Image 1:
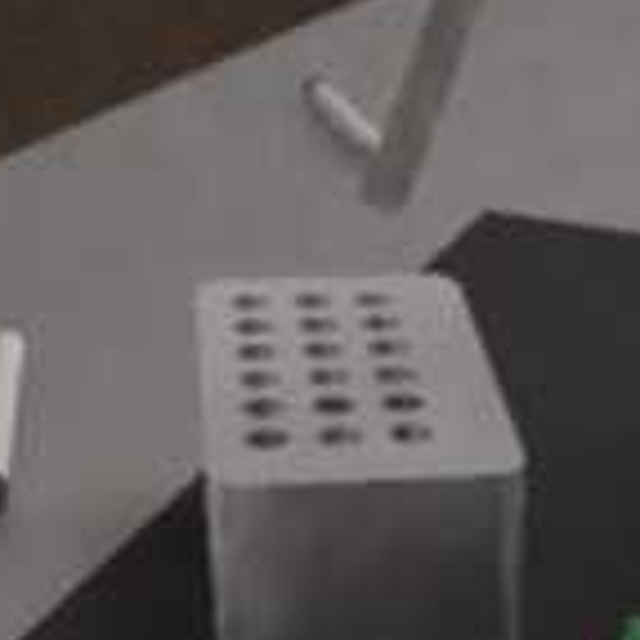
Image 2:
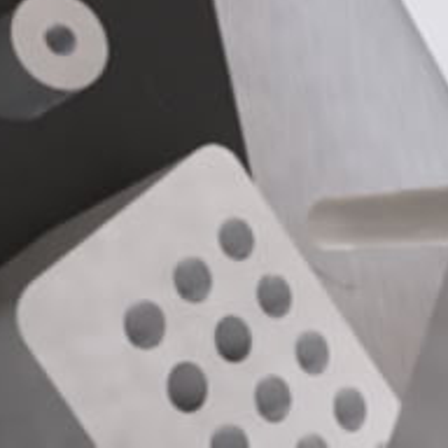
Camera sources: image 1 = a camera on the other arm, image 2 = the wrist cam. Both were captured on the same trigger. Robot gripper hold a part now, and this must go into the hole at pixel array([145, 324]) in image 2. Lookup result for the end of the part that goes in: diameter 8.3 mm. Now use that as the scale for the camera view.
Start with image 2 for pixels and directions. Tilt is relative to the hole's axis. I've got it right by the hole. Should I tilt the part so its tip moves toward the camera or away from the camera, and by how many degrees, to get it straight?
Tip toward the camera, 20°
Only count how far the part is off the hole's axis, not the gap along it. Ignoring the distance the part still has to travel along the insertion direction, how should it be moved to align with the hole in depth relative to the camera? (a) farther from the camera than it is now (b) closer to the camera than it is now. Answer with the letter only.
b
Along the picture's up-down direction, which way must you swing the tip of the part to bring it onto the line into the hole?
Downward
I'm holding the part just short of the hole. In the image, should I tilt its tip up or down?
Down
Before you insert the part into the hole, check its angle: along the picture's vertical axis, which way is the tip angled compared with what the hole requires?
Up
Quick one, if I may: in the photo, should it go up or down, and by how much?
Down, 2.9 mm
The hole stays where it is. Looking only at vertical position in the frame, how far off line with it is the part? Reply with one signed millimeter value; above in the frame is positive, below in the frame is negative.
+2.9 mm
